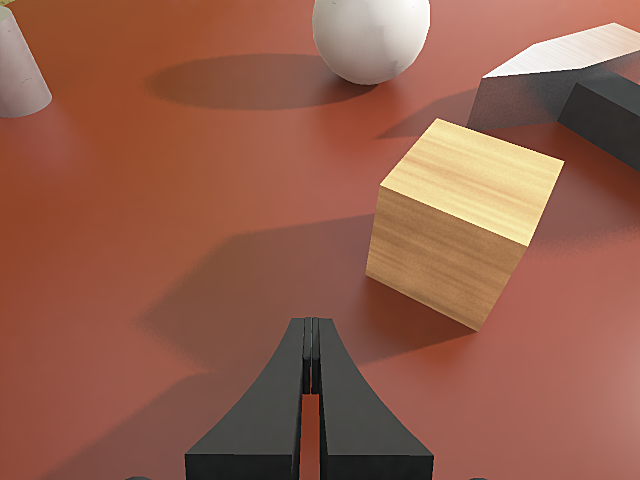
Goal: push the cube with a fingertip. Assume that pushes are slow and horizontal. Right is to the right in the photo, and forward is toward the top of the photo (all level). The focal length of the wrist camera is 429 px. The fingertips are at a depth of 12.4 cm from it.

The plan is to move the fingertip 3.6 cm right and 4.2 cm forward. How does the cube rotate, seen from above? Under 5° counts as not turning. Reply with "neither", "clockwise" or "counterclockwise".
clockwise

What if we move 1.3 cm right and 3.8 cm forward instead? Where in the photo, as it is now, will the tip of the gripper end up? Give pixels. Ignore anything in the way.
(350, 235)

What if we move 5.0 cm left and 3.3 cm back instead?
(96, 454)

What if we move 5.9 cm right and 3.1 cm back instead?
(552, 446)
